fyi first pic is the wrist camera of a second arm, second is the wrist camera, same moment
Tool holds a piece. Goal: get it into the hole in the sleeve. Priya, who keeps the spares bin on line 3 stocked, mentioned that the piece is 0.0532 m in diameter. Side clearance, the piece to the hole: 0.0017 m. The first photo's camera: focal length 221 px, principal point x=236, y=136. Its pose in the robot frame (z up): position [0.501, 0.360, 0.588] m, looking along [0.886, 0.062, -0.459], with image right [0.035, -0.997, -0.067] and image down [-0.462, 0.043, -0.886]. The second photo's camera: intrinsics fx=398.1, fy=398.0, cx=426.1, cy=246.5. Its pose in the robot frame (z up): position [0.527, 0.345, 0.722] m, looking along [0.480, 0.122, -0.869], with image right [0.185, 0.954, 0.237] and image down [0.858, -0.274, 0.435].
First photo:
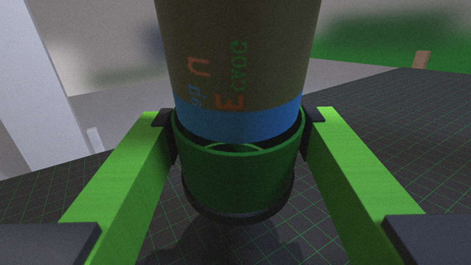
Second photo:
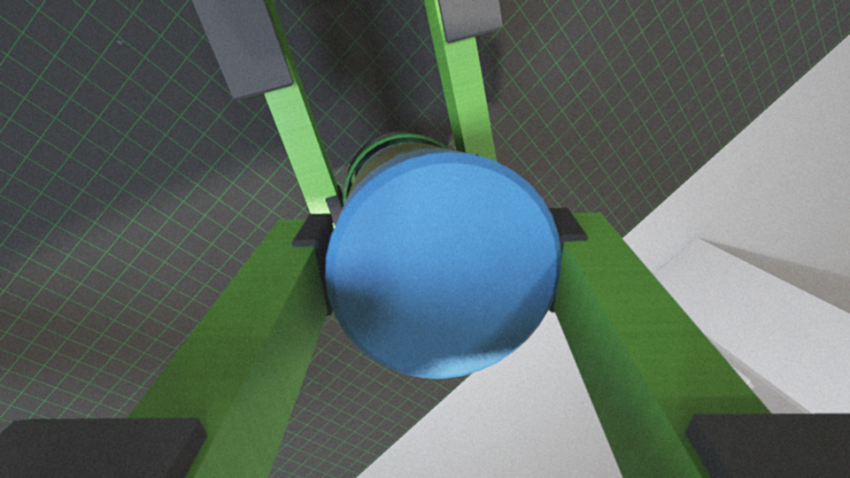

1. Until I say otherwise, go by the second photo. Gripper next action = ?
It's lined up and straight, so push it straight in.
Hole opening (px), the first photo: x=238, y=109
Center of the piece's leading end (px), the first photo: x=237, y=108
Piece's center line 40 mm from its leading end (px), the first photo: x=237, y=7
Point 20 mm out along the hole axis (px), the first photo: x=238, y=66
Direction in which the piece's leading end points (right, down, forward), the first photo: [0.00, 0.78, 0.63]
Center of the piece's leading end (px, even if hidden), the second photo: x=410, y=202
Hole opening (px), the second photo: x=408, y=200
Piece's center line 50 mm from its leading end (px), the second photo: x=422, y=226
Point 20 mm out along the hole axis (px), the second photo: x=412, y=208
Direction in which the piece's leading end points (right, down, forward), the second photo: [-0.13, -0.27, 0.95]
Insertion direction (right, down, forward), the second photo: [-0.12, -0.27, 0.95]
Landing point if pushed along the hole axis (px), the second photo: x=409, y=201
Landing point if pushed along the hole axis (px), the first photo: x=237, y=109
